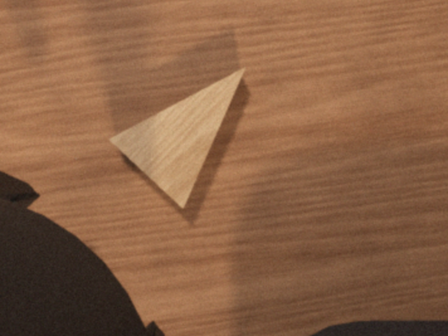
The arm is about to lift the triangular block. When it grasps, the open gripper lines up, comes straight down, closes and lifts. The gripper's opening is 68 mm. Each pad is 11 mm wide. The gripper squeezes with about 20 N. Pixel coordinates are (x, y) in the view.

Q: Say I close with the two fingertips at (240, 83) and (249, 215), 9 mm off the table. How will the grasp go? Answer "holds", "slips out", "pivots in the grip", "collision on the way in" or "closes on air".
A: collision on the way in
